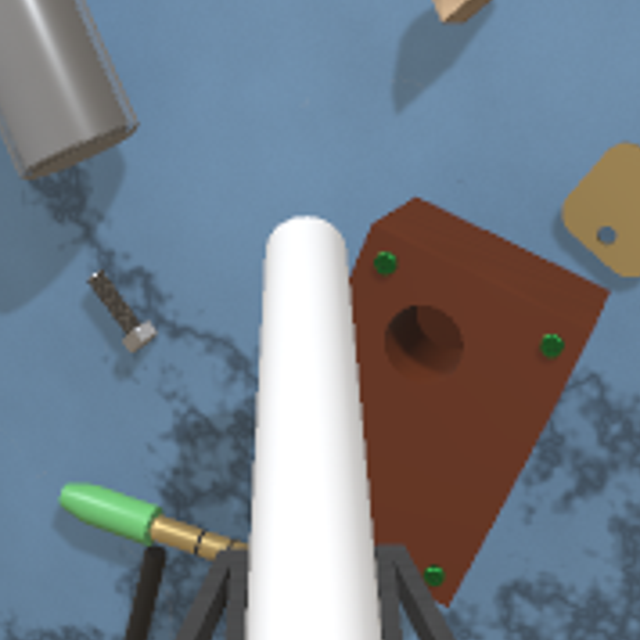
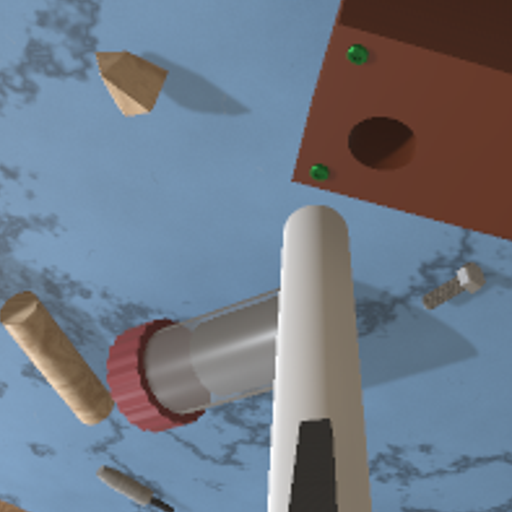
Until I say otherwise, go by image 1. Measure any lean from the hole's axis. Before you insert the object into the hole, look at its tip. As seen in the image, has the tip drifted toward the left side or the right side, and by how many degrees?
The left side, 20 degrees

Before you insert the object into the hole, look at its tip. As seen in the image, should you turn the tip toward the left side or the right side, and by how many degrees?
The right side, 20 degrees

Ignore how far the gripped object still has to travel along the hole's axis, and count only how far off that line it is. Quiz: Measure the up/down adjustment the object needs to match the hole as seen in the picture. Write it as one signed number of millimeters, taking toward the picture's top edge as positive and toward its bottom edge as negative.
-17.2 mm

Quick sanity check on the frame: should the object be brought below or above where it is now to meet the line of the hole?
Below

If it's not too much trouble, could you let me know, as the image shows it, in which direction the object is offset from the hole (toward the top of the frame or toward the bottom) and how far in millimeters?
Toward the top of the frame, 17.2 mm

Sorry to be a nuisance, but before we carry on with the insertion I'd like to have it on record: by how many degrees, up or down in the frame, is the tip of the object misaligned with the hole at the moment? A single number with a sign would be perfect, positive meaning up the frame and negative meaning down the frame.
+12°

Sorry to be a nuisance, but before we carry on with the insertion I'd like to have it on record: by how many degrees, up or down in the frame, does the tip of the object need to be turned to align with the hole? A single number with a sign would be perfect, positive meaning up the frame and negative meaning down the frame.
-12°

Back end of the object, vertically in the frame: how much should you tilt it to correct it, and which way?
12°, up

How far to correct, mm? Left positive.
-20.8 mm

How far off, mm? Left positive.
20.8 mm
